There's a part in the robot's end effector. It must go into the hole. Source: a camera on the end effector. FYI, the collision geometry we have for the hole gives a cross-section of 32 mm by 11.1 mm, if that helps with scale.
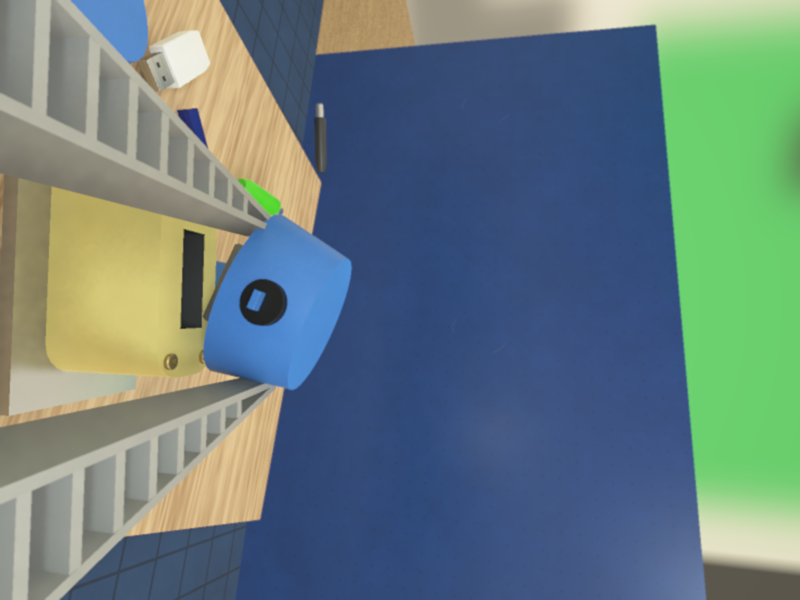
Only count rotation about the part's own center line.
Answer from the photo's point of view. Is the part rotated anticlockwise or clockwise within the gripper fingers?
clockwise
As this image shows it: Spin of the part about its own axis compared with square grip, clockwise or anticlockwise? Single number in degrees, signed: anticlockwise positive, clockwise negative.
-6
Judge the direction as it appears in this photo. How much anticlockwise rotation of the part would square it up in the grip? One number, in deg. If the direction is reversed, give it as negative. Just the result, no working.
6
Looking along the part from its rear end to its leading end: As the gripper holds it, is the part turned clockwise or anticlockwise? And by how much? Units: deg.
6° clockwise
